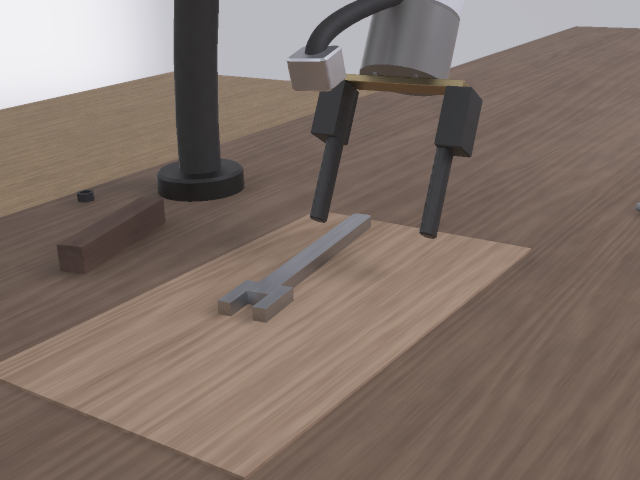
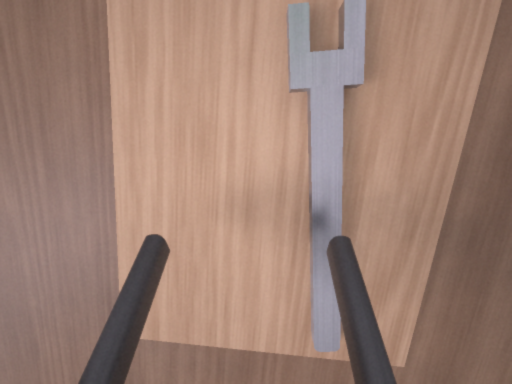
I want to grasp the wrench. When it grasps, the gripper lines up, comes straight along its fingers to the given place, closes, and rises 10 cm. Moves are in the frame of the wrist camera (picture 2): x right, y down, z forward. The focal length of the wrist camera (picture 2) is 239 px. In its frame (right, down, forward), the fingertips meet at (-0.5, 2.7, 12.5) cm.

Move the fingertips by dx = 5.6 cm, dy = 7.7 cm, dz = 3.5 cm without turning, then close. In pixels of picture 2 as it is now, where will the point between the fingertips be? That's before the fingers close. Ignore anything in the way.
(333, 348)

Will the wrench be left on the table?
Yes.
